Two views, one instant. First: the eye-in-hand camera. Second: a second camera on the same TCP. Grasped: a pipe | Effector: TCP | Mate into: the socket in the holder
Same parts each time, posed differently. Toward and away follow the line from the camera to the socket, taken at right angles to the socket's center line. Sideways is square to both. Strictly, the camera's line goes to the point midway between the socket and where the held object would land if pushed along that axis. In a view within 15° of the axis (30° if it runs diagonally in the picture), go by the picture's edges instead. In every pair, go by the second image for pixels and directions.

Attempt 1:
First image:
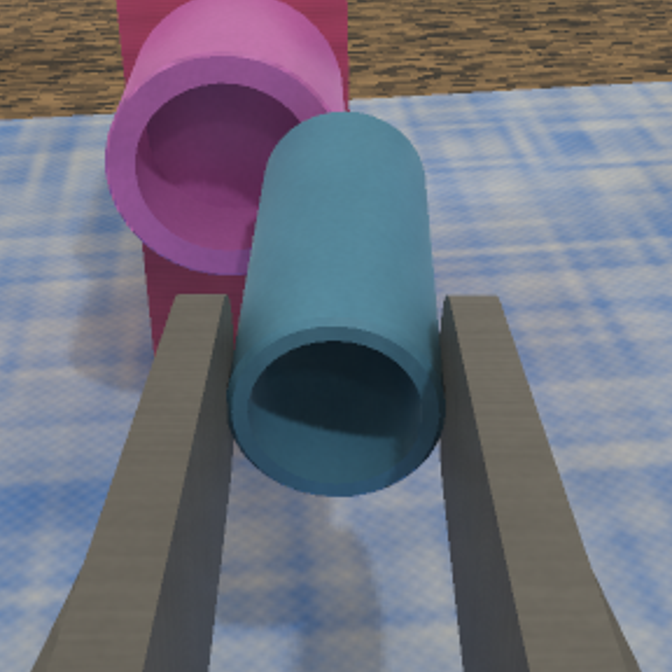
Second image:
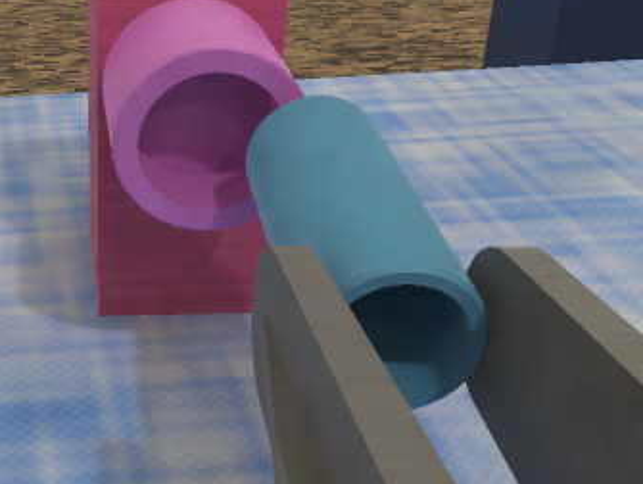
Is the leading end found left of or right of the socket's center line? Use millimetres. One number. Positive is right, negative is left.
12.1

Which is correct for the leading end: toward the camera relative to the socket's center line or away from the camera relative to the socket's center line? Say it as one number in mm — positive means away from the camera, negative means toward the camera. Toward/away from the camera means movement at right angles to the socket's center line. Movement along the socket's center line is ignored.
8.0

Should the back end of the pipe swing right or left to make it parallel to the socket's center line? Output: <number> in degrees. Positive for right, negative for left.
3
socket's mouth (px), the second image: (212, 143)
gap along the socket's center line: 2.3 mm

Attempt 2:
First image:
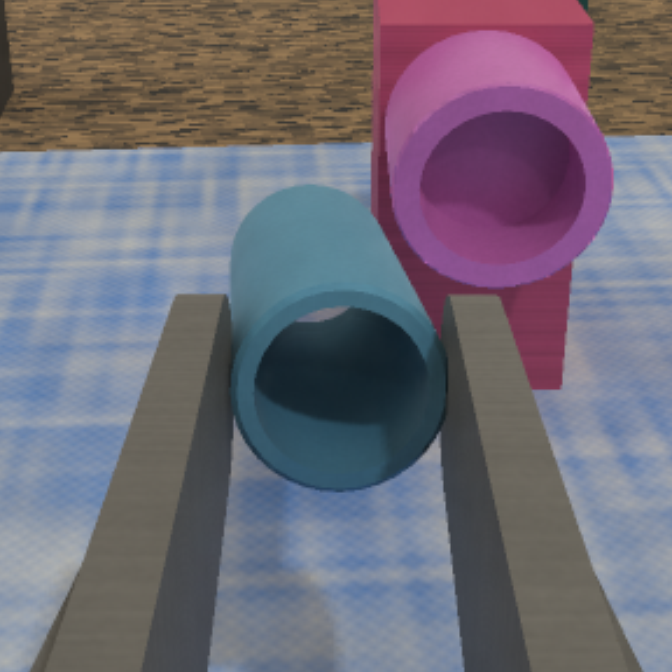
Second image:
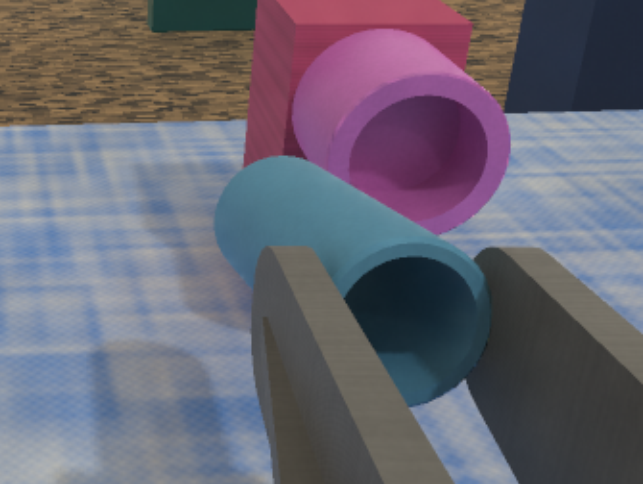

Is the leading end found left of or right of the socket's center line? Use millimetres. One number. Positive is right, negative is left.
-25.4

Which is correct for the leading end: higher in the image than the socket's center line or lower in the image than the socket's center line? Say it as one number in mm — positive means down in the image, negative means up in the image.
3.1

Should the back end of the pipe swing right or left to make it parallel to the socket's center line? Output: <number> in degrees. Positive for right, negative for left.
-5
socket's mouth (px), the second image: (417, 160)
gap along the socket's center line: 16.9 mm

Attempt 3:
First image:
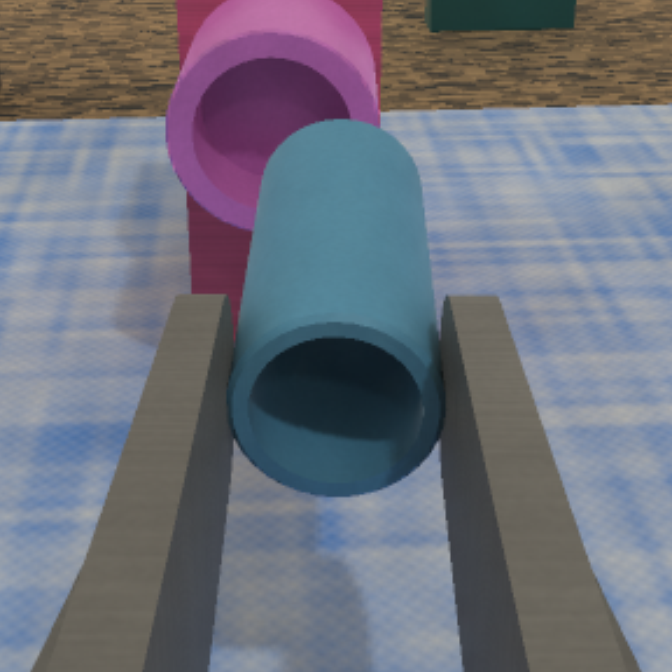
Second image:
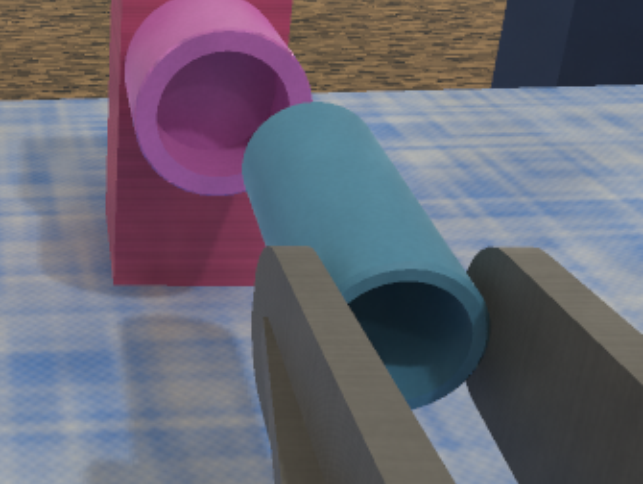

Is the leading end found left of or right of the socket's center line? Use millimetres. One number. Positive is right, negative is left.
8.3

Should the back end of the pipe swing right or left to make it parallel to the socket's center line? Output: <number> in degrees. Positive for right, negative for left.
2
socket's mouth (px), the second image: (223, 115)
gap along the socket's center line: 22.3 mm
